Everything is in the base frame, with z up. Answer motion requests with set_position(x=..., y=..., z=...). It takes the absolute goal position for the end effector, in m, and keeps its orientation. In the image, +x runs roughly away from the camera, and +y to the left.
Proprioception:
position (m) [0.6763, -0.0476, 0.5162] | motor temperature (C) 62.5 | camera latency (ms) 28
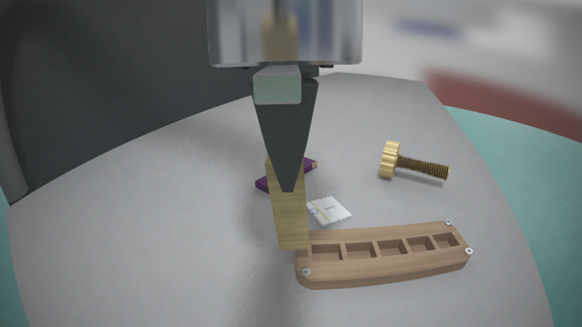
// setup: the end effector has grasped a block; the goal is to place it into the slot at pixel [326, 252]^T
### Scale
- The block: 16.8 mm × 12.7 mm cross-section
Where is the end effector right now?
[0.6763, -0.0476, 0.5162]
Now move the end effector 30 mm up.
set_position(x=0.6763, y=-0.0476, z=0.5462)
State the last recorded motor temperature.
62.5 C
